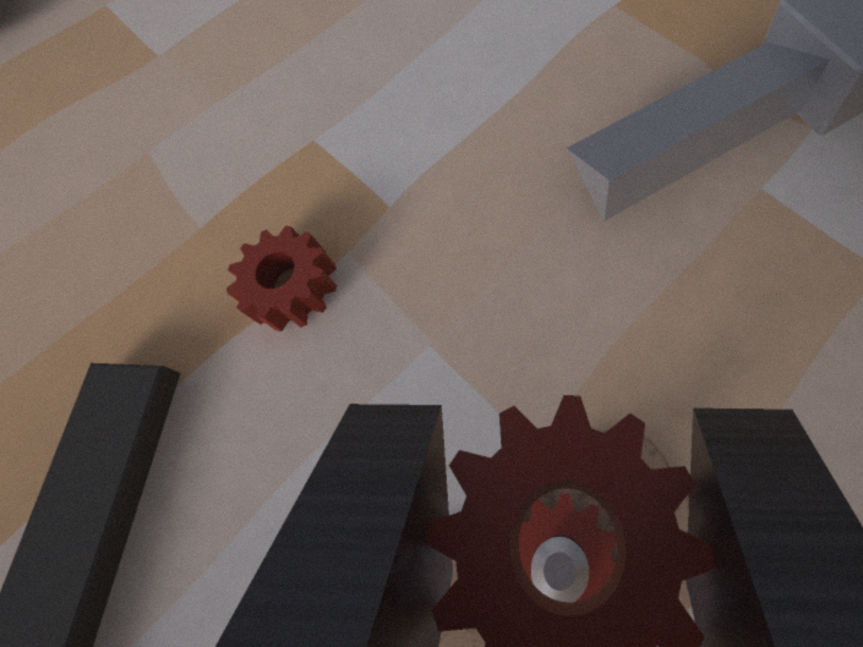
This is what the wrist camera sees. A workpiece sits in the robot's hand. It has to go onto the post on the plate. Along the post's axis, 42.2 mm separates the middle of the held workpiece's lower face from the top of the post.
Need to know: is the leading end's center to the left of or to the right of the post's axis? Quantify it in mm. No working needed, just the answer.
1 mm right

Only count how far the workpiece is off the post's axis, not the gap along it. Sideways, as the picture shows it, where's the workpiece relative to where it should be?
Too far right

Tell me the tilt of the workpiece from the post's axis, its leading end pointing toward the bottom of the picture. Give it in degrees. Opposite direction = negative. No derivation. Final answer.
0

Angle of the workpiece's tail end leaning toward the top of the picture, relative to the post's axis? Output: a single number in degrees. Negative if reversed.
0

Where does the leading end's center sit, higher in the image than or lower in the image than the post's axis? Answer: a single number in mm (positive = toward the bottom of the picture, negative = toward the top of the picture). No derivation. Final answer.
-4

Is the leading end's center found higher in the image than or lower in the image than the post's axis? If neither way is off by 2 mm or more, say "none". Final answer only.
Higher

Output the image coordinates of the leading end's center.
(567, 543)

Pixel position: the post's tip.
(559, 571)

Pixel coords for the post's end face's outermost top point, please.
(559, 552)

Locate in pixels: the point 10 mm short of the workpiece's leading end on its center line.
(567, 544)

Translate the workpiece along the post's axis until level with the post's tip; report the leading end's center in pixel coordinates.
(567, 539)
